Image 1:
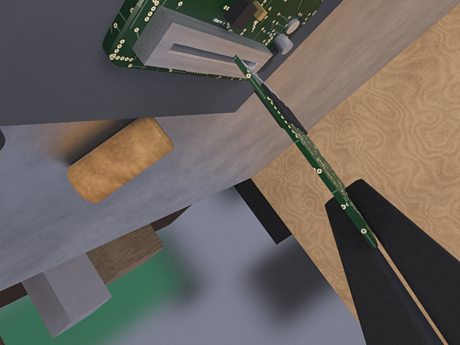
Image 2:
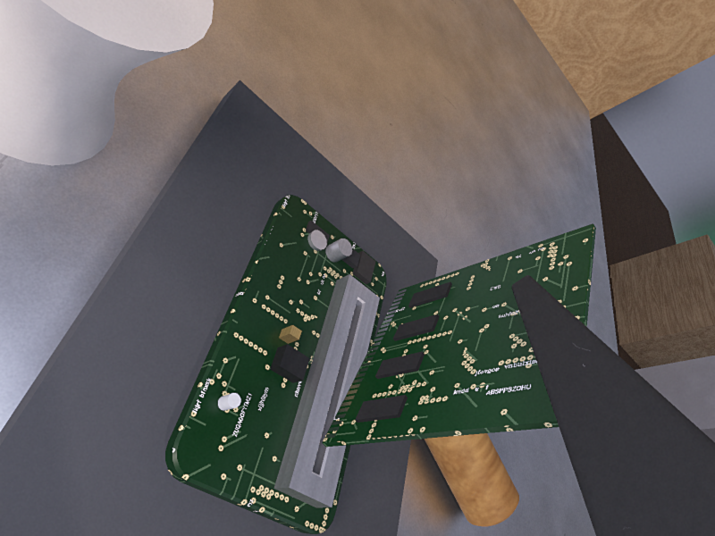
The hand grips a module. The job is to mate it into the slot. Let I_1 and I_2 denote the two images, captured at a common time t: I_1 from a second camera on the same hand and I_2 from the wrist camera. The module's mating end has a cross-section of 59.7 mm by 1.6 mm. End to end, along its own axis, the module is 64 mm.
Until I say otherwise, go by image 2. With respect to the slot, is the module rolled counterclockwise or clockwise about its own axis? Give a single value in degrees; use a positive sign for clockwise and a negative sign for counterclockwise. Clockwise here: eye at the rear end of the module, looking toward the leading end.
14
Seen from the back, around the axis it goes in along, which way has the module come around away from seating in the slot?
Clockwise
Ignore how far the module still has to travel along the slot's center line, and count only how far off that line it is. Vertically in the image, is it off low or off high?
High
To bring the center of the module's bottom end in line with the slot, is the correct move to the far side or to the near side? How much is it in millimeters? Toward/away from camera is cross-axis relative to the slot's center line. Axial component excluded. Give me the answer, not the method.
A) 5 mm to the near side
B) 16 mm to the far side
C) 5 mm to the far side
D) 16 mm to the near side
C
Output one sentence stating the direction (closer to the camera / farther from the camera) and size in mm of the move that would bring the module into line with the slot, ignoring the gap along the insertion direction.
Move it 5 mm farther from the camera.
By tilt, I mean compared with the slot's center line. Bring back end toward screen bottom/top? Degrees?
Toward screen top, 2°
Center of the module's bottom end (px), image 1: (259, 80)
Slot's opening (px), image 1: (222, 58)
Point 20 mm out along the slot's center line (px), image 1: (252, 97)
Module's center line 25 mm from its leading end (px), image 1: (299, 133)
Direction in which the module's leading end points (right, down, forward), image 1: [-0.55, -0.81, 0.17]
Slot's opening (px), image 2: (341, 377)
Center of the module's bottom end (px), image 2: (367, 357)
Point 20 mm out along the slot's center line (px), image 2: (387, 365)
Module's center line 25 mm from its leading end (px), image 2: (435, 341)
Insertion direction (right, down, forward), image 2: [-0.69, 0.32, 0.65]
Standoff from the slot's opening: 18 mm
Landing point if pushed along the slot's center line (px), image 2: (327, 369)
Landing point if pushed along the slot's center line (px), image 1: (232, 46)
